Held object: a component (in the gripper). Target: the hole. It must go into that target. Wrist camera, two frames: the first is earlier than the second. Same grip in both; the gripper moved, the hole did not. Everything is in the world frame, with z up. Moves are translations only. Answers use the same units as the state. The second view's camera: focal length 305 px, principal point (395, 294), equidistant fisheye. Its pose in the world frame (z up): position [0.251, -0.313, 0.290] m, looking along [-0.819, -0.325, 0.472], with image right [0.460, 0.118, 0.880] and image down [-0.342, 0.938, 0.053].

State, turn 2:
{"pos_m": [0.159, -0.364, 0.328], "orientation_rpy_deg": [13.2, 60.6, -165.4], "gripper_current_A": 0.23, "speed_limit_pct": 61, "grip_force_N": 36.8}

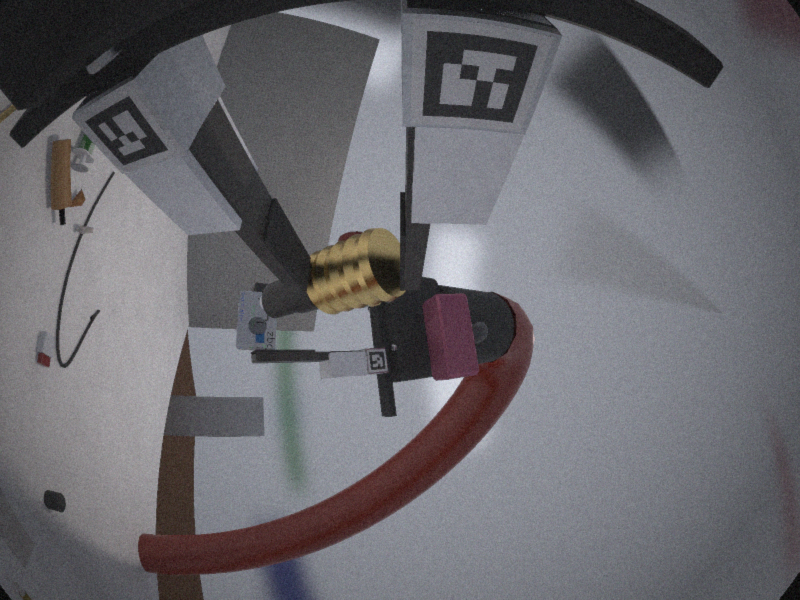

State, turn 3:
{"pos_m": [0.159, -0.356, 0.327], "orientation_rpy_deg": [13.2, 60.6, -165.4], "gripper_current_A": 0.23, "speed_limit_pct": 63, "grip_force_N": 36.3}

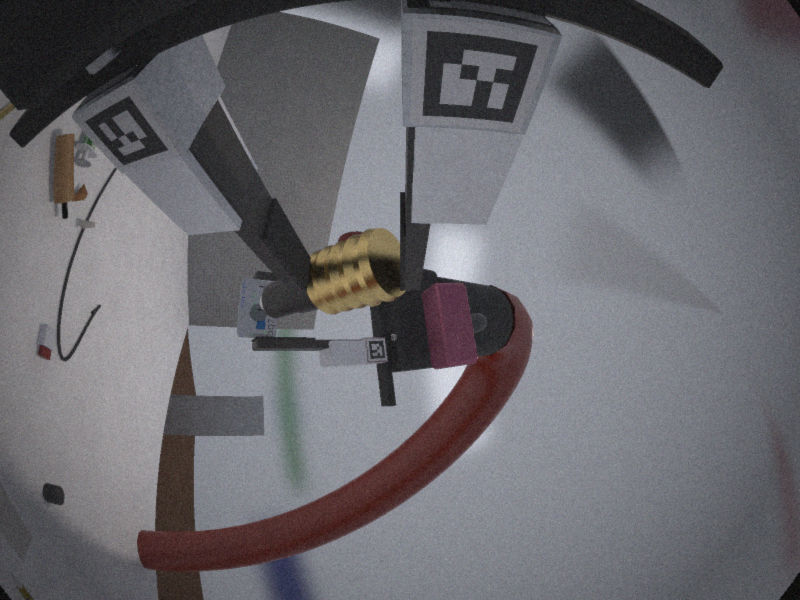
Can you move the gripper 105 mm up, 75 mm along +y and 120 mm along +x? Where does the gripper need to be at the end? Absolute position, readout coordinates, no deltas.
[0.279, -0.281, 0.432]
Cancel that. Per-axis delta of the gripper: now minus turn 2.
[0.000, 0.008, -0.001]
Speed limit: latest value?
63%
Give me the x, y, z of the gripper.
[0.159, -0.356, 0.327]
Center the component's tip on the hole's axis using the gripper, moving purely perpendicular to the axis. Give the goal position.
[0.159, -0.356, 0.323]
